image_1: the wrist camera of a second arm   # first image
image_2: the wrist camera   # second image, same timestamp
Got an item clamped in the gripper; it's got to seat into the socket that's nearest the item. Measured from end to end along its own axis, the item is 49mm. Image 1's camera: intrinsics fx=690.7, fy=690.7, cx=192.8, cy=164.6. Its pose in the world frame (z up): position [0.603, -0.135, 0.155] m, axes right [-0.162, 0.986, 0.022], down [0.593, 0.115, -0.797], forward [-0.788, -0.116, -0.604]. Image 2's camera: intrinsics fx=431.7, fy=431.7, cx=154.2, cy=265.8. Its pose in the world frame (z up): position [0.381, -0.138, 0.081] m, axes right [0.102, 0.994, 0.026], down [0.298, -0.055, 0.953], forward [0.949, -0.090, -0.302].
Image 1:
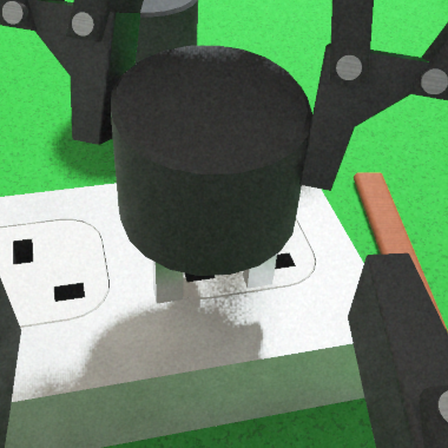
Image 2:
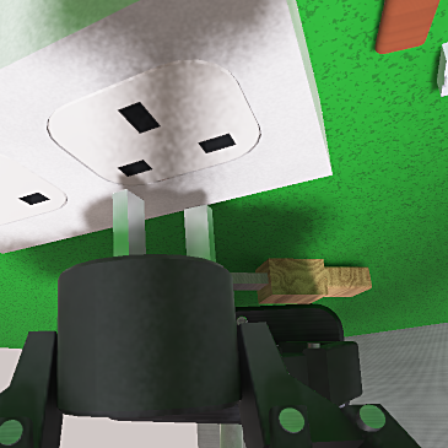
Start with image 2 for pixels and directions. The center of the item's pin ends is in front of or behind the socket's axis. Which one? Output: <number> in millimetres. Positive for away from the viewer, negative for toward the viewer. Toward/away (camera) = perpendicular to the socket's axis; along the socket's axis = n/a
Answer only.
17
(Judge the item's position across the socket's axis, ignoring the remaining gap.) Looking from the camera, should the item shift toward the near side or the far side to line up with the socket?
Near side
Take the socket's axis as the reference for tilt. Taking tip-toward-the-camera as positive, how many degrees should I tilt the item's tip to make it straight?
-4 degrees
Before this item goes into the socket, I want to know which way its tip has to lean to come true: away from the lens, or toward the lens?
Away from the lens
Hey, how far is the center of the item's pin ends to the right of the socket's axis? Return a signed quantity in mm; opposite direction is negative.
-3
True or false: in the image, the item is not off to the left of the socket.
False
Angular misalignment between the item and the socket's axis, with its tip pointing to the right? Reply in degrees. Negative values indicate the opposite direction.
-1
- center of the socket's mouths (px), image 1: (230, 242)
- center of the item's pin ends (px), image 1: (204, 258)
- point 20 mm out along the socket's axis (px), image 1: (234, 185)
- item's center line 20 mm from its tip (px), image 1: (206, 201)
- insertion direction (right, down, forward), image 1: [-0.02, 0.80, 0.60]
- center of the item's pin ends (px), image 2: (143, 204)
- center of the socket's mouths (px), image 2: (156, 136)
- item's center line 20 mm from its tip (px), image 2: (146, 281)
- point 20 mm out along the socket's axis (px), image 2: (158, 218)
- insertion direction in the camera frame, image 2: [-0.03, -0.95, 0.30]
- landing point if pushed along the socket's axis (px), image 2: (143, 174)
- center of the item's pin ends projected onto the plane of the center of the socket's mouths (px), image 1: (203, 283)
